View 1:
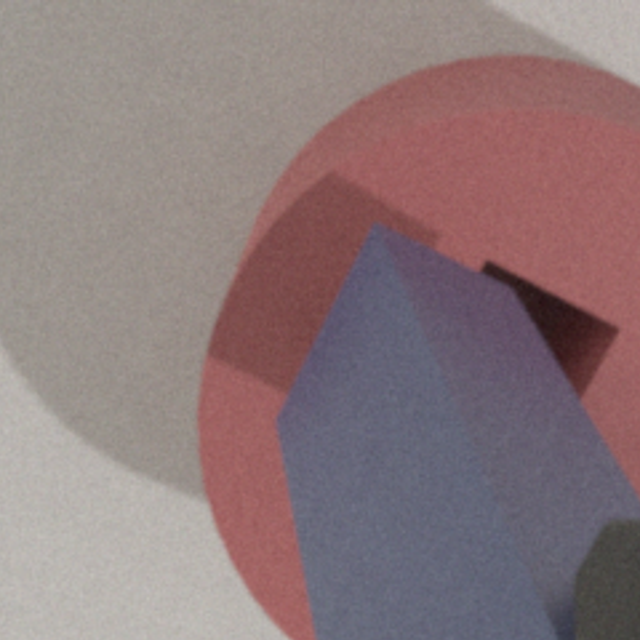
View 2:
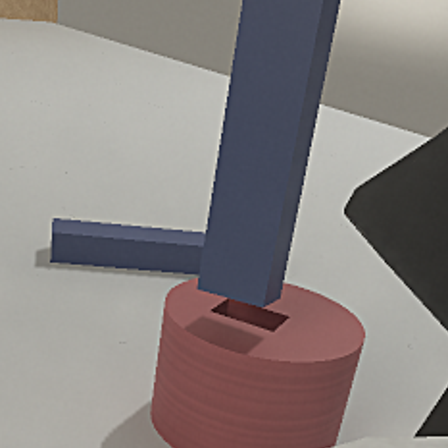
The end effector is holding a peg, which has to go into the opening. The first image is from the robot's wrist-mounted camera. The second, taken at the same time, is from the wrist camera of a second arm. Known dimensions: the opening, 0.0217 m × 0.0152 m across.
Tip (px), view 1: (392,354)
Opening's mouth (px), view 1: (501,389)
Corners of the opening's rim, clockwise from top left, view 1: (486,258), (621,328), (516,514), (385,448)
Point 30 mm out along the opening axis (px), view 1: (508,477)
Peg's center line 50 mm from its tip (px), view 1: (456,526)
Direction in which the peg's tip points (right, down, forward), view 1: [-0.08, -0.44, 0.90]
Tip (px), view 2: (239,294)
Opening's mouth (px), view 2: (250,313)
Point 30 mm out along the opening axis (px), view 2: (268,221)
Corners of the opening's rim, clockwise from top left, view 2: (209,311), (229,297), (290,316), (273,332)
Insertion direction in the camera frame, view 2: [-0.14, 0.85, 0.50]
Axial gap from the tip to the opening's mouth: 10.4 mm
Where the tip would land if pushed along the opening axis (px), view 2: (233,325)
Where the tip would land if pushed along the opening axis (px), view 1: (394,329)

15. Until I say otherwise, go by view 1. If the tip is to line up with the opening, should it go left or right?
Right

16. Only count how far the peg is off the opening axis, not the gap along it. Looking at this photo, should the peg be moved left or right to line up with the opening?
It should be moved right.

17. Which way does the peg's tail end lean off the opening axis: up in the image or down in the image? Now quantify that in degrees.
Down, 1°

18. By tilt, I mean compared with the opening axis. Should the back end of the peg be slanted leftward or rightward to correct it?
It should be slanted leftward.

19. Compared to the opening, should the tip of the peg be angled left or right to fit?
Right.

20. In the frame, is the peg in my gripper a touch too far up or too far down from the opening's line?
up

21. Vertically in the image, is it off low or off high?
High

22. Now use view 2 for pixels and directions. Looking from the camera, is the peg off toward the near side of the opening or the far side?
Near side
